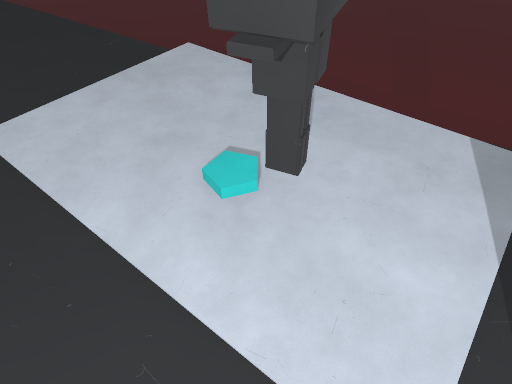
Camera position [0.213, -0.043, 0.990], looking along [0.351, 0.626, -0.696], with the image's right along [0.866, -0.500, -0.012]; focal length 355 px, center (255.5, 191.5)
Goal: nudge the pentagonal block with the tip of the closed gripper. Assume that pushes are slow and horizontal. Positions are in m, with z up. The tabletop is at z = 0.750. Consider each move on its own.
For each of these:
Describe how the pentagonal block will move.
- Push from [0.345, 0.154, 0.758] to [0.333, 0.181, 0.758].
It slides along with almost no turn.
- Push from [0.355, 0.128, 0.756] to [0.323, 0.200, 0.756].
It slides along with almost no turn.
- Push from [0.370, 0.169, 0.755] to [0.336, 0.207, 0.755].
It slides, and turns counterclockwise by about 20° (seen from above).
